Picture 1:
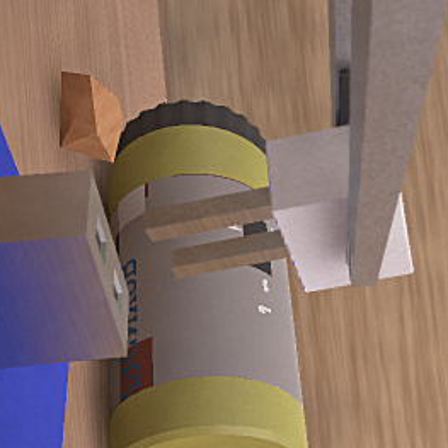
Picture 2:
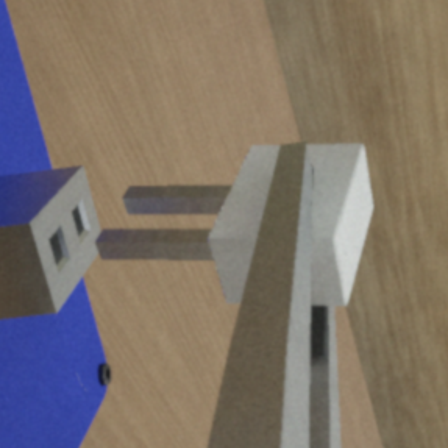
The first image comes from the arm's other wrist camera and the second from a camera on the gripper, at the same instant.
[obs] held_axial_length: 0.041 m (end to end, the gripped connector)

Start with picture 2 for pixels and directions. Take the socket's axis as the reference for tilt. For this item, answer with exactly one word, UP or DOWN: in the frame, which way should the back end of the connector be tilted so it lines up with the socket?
UP

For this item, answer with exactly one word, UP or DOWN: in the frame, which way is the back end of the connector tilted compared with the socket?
DOWN

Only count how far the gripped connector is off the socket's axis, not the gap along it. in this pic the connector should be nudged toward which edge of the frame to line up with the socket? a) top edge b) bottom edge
b

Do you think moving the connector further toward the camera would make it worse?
Yes

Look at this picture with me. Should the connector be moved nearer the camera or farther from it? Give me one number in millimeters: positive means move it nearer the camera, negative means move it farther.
-2 mm

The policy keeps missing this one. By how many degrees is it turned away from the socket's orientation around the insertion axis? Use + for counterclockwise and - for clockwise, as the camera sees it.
15°

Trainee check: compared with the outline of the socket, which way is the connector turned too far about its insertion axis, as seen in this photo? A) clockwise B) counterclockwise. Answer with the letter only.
B

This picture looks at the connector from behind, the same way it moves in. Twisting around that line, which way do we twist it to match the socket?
Clockwise.

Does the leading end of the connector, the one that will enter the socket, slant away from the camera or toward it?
away

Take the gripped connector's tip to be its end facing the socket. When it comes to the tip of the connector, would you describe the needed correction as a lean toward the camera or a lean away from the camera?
Toward
